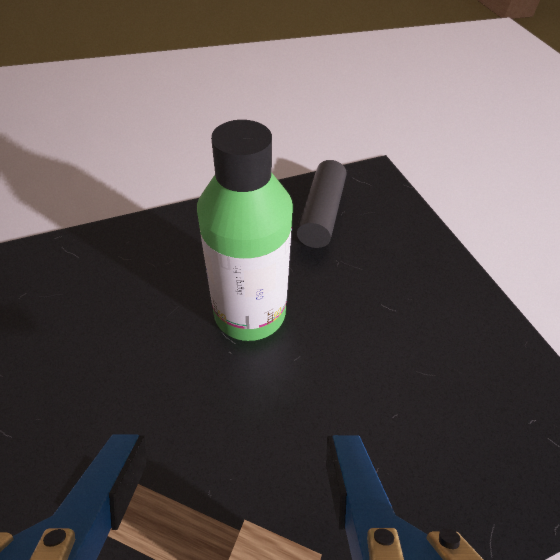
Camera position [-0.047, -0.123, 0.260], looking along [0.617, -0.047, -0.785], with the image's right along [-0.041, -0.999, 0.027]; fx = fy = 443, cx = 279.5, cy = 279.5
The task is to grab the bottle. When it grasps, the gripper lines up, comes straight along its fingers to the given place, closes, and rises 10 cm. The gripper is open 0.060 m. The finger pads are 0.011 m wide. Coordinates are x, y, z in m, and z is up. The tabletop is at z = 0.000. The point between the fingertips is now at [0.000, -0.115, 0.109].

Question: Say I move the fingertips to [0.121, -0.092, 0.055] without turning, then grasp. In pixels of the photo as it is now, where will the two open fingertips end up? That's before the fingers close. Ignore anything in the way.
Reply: [154, 272] and [255, 273]

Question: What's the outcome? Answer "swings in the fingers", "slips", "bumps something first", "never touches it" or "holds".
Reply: bumps something first

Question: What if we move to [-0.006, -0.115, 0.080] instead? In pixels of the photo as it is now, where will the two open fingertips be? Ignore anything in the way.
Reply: [159, 492] and [319, 492]

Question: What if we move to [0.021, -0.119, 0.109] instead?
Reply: [163, 390] and [329, 391]

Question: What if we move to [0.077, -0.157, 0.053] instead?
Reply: [267, 334] and [377, 335]

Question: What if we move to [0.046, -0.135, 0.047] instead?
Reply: [224, 394] and [342, 395]

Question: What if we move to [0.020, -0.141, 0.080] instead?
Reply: [230, 422] and [375, 422]

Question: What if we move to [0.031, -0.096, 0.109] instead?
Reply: [107, 366] and [267, 368]

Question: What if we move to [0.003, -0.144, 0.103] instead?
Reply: [233, 444] and [404, 444]
